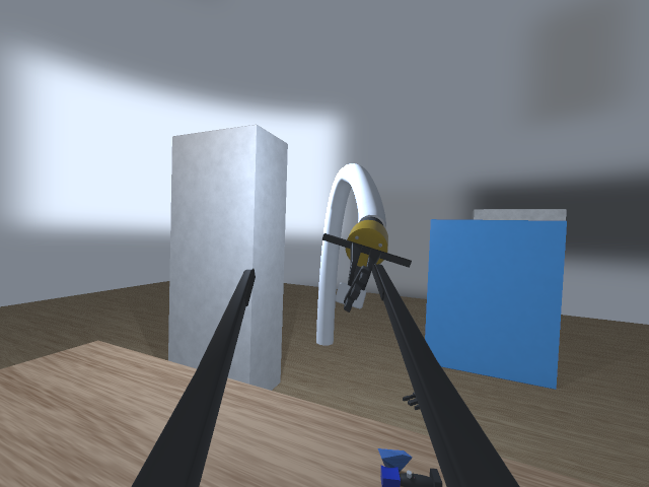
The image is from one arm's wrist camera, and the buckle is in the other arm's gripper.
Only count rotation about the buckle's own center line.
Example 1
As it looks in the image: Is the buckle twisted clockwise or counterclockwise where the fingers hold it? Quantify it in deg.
clockwise, 11°
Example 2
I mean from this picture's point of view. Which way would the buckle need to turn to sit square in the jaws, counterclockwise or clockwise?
counterclockwise
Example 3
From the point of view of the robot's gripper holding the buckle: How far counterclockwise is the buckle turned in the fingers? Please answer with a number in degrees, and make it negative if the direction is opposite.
11
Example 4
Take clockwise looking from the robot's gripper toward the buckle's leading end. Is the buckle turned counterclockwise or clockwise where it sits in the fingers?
counterclockwise
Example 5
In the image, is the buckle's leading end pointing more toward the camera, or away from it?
toward
